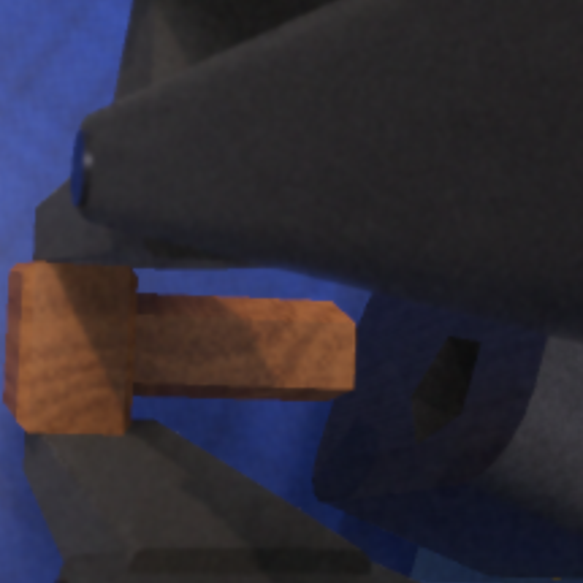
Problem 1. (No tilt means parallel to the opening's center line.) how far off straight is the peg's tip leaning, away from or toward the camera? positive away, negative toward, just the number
+8°

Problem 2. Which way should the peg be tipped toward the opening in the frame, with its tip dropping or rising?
dropping

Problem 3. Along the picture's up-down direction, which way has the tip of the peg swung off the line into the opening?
Upward

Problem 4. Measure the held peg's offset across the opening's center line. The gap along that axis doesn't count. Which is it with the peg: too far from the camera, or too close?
Too far from the camera, 6 mm.

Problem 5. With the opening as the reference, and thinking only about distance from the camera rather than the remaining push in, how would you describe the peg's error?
Further from the camera than the target

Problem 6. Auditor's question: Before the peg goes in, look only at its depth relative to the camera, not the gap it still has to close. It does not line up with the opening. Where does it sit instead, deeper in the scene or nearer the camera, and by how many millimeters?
Deeper in the scene, 6 mm

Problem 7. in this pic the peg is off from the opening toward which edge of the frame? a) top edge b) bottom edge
b

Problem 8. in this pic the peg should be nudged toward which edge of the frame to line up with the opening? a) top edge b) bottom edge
a

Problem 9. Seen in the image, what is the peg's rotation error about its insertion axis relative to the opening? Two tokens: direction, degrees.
clockwise 16

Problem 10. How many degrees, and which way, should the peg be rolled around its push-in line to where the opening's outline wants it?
16° counterclockwise.
